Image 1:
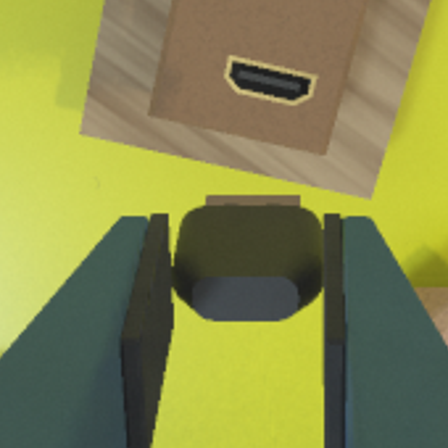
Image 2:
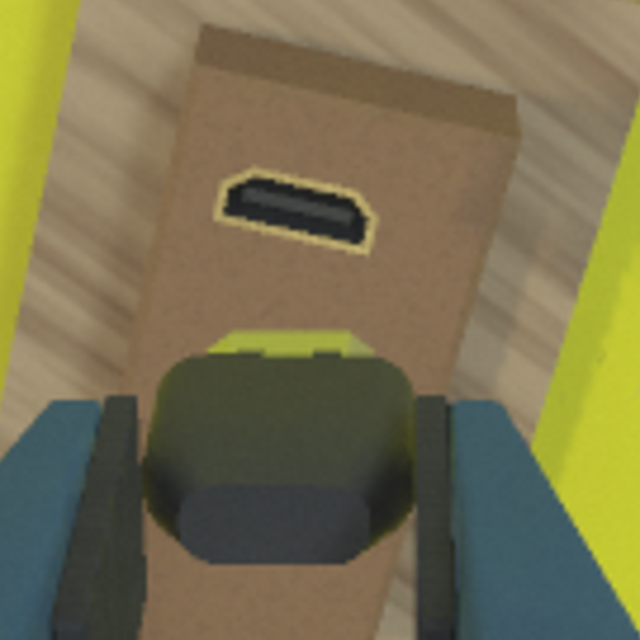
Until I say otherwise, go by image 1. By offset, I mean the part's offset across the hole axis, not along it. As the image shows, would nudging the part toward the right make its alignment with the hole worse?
No
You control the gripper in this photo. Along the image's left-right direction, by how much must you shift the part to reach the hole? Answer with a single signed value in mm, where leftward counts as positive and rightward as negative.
-0.8 mm
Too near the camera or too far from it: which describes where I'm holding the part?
Too far from it.
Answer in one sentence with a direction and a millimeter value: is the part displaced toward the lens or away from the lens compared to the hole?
It is displaced 4.2 mm away from the lens.
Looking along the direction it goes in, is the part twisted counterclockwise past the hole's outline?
Yes.
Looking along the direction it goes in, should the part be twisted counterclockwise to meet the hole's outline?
No.
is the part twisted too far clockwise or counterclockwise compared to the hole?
counterclockwise
